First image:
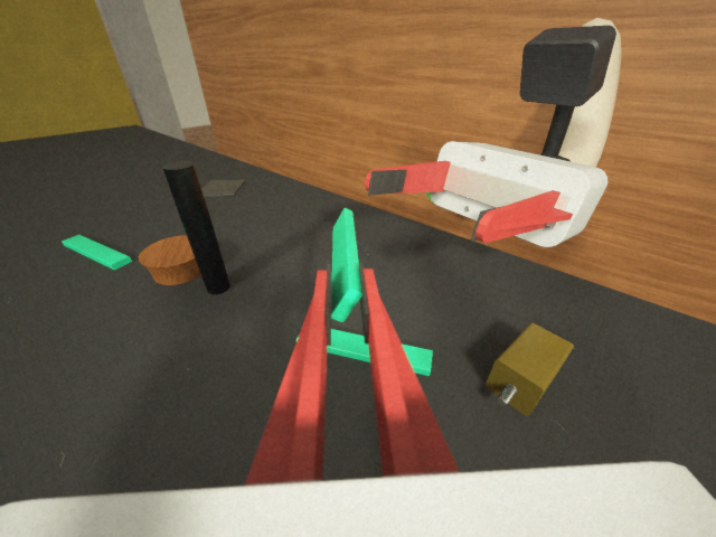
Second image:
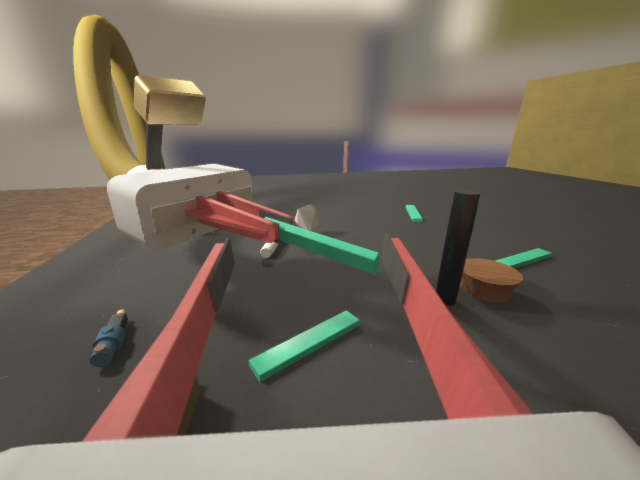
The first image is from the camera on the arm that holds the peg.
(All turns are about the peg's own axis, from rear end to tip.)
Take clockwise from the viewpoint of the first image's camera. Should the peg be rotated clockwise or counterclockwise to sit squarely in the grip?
counterclockwise
